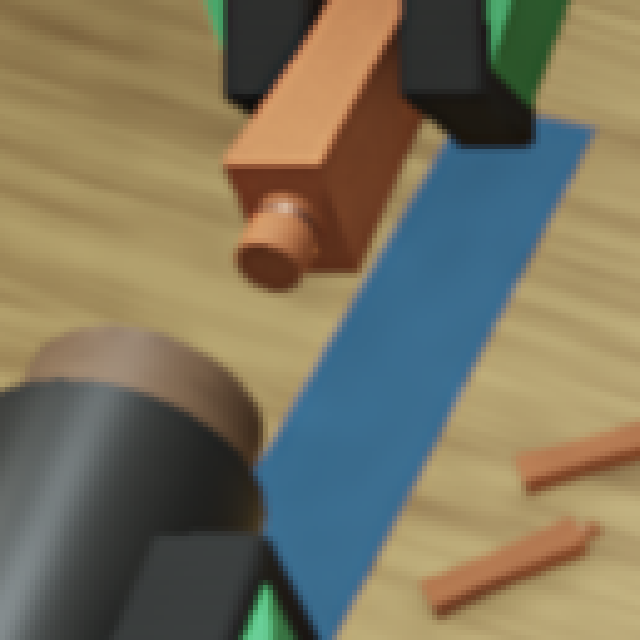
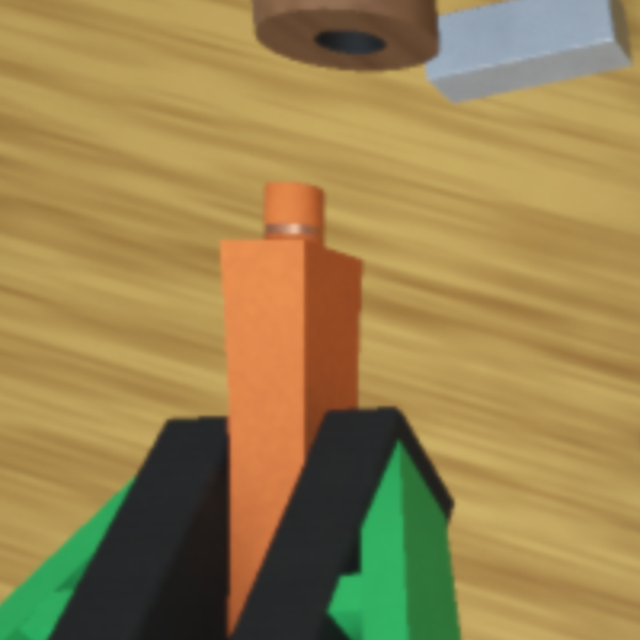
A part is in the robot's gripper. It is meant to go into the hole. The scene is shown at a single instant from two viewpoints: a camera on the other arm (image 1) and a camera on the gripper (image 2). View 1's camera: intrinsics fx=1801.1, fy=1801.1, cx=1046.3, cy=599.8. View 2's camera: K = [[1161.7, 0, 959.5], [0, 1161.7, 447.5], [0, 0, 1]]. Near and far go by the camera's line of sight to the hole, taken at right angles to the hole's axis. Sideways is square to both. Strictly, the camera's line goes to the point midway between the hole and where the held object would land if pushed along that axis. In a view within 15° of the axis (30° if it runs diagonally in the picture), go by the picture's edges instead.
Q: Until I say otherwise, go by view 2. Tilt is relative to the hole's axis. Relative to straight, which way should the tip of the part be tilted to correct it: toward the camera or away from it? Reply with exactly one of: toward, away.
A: away

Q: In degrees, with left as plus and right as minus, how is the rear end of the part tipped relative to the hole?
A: +3.6°

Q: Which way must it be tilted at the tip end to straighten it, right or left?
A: left

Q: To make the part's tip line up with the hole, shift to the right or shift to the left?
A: Right

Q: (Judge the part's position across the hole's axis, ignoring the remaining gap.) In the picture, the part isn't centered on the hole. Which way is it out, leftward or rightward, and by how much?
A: Leftward, 4.5 mm
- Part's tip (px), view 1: (267,267)
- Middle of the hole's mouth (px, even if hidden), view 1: (148,411)
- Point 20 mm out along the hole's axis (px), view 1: (239,199)
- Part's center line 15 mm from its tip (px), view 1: (342,127)
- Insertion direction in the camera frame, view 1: [0.04, 0.75, -0.66]
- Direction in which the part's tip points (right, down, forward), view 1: [-0.04, 0.74, -0.67]
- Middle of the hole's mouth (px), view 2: (350,42)
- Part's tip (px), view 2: (294,187)
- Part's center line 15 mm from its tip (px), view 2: (295,387)
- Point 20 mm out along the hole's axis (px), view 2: (370,302)
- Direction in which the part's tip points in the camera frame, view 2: [-0.01, -1.00, 0.01]
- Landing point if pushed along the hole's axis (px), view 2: (283,41)
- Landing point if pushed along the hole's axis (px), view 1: (217,392)
